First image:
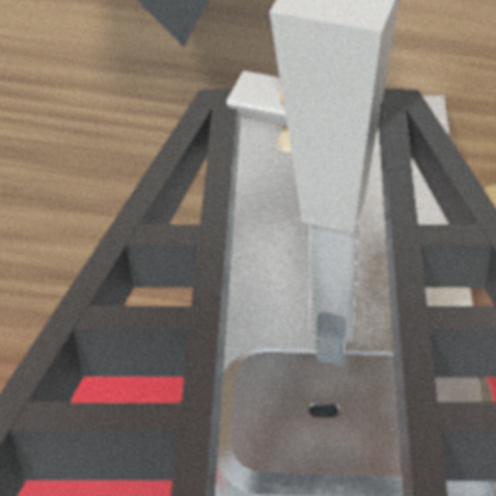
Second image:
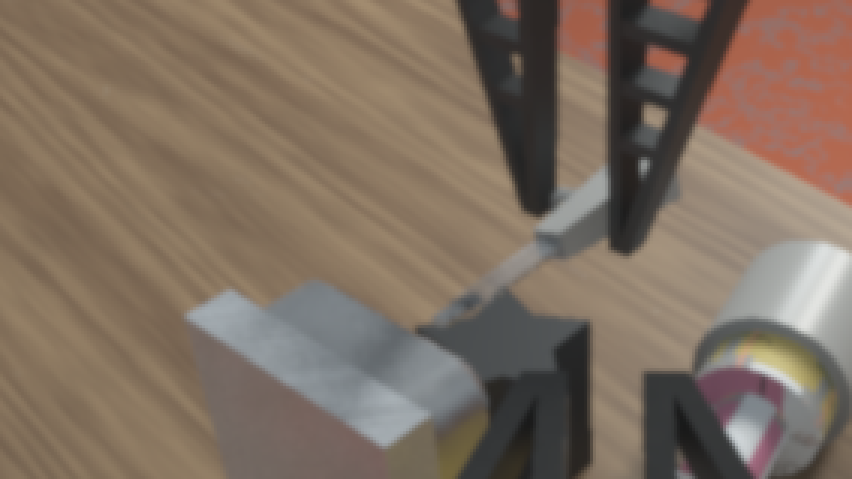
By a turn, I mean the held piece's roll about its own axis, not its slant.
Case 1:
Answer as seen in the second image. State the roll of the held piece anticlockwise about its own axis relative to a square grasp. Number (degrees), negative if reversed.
17
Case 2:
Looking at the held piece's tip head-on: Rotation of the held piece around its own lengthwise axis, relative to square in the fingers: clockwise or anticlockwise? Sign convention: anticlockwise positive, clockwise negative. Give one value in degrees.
17
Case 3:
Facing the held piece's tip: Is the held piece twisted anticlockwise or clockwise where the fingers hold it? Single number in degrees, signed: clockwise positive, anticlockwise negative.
-17
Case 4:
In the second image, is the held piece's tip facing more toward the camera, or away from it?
toward
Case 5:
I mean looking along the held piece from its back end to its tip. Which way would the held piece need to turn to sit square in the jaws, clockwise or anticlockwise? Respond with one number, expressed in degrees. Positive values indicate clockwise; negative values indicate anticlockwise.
-17
